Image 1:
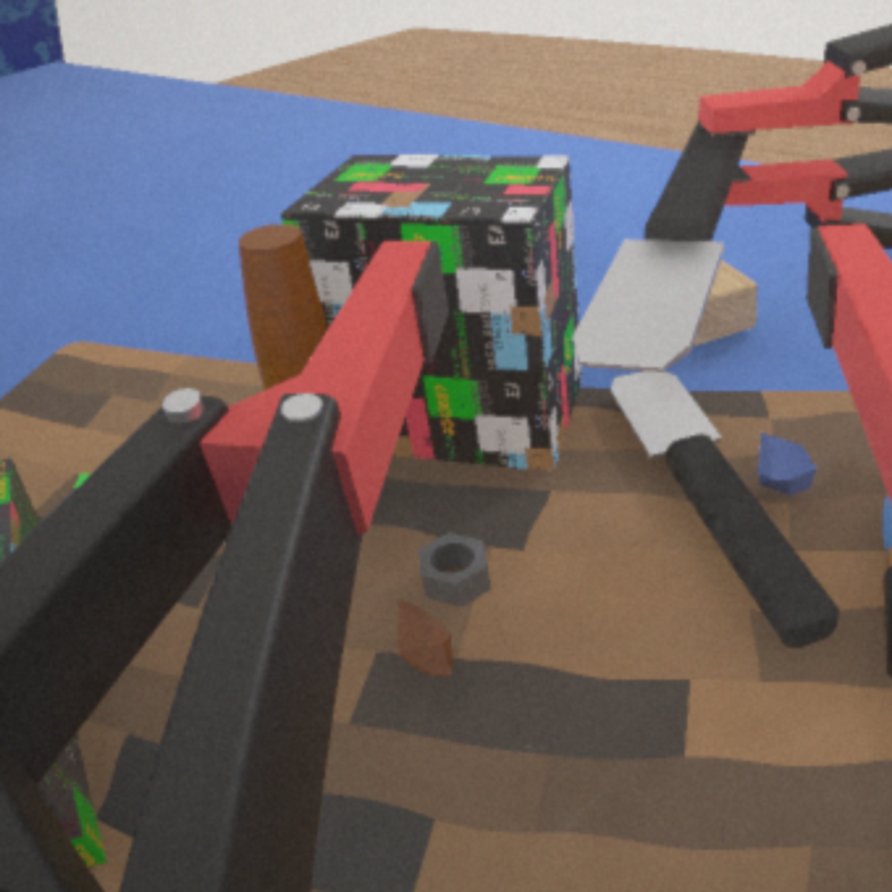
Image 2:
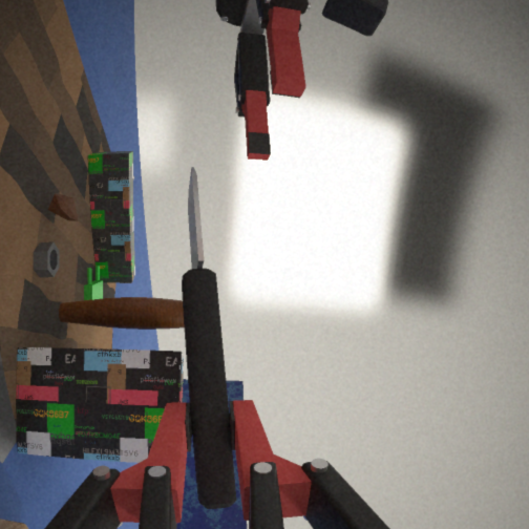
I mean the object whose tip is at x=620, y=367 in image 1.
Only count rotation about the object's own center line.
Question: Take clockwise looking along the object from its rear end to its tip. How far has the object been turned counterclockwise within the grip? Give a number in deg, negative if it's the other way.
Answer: -8.0
